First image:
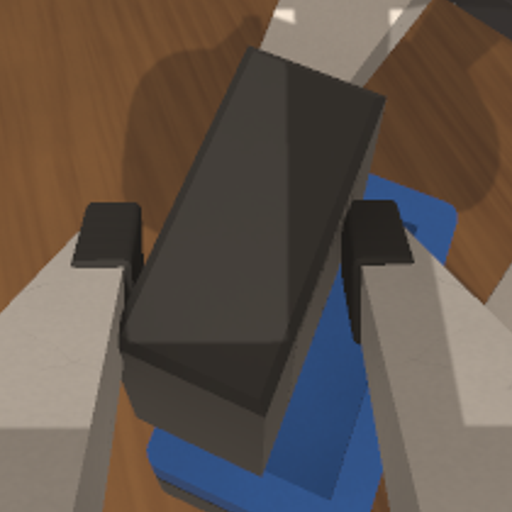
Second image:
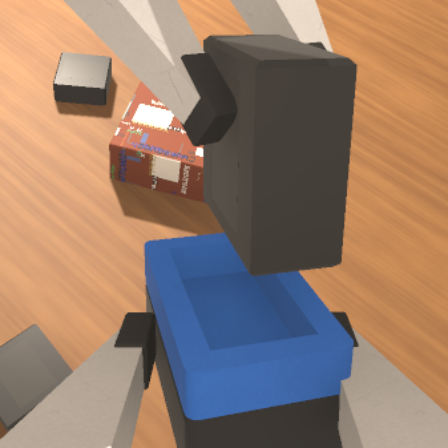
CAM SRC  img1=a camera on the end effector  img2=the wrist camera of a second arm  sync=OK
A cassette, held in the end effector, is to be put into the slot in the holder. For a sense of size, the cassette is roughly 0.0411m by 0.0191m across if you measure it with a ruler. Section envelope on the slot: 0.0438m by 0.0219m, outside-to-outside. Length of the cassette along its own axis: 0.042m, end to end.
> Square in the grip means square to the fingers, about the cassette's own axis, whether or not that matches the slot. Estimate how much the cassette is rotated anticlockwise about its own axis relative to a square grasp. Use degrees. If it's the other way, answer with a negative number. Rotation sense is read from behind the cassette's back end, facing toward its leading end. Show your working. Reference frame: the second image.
Across its leading end, its midline runs from [228, 235] to [298, 228]
Square in the fingers, that would run from [235, 241] to [290, 222]
So it's rolled about 24° clockwise
=> -24

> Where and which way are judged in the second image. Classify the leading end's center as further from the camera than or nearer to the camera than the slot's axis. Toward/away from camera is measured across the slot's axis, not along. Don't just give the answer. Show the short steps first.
The second image: leading end at [263, 231], slot at [233, 285]
The first image: leading end at [254, 310], slot at [310, 326]
Let g be the gap along the axis, d the offset away from the second image's camera, and s the offset to the right in the second image
s ≈ 6.5 mm
In the second image it looks 12.3 mm out along the axis: 0.87 g + 0.5 d - 0.01 s = 12.3
In the first image it looks 0.5 mm out along the axis: 0.26 g - 0.85 d + 0.46 s = 0.5
Solving: g = 10.7 mm, d = 6.2 mm
=> Further

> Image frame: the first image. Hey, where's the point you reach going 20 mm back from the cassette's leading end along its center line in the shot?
[255, 268]

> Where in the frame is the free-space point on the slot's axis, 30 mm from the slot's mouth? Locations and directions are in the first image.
[320, 266]

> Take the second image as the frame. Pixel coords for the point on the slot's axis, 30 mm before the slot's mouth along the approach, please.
[236, 159]

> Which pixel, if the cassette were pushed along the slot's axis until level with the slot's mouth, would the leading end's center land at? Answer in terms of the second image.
[262, 273]

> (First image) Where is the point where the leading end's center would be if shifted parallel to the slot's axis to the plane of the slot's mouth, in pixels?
[254, 329]

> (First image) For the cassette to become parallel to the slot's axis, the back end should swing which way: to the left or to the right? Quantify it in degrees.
0 deg
